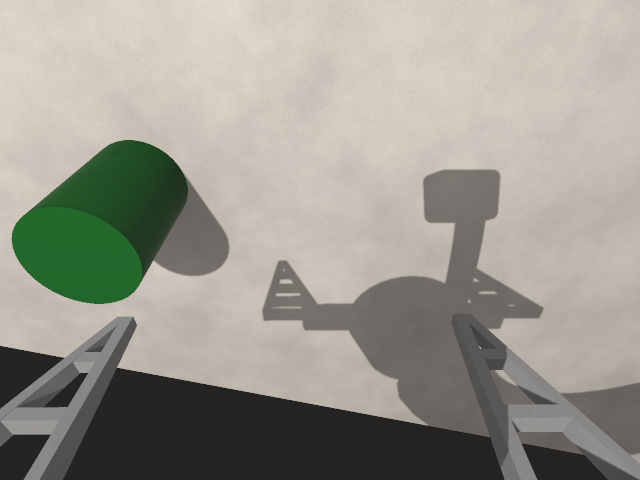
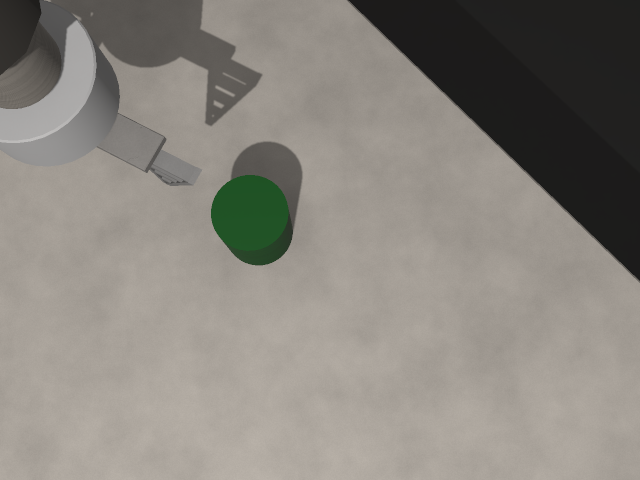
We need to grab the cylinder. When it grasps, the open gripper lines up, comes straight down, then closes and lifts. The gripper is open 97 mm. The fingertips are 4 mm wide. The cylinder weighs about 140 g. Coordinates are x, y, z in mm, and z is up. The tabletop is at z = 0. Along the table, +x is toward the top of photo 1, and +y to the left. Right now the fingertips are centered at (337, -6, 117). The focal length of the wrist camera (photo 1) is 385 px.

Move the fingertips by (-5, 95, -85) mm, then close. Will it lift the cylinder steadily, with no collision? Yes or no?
Yes
